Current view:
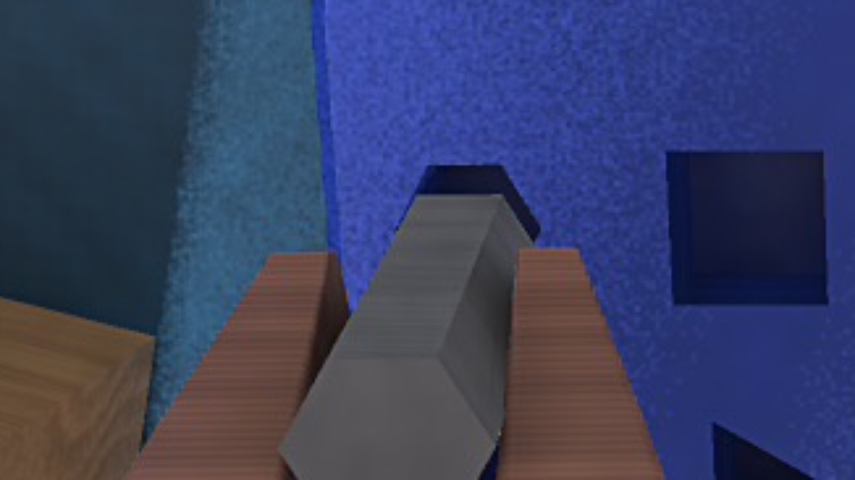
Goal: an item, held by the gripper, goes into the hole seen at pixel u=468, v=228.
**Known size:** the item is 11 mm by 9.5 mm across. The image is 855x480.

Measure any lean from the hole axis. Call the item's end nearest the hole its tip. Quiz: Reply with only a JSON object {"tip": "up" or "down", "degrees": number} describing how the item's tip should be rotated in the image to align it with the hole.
{"tip": "down", "degrees": 3}
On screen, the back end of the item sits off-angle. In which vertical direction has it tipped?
Down
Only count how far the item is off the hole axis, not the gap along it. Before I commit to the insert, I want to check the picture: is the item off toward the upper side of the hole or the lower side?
It's off toward the upper side in the picture.
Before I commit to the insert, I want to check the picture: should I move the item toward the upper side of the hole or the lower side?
Move it toward the lower side in the picture.
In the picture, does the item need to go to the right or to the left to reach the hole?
It needs to go to the left.
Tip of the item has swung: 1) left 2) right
1
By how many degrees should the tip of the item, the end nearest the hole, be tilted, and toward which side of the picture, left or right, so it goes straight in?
9° to the right
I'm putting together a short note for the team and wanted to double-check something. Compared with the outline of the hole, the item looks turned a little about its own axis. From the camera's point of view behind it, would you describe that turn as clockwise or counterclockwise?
Clockwise
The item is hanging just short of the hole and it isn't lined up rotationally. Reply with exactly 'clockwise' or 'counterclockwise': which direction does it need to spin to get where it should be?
counterclockwise
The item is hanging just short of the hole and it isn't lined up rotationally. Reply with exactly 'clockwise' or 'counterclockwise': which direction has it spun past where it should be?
clockwise
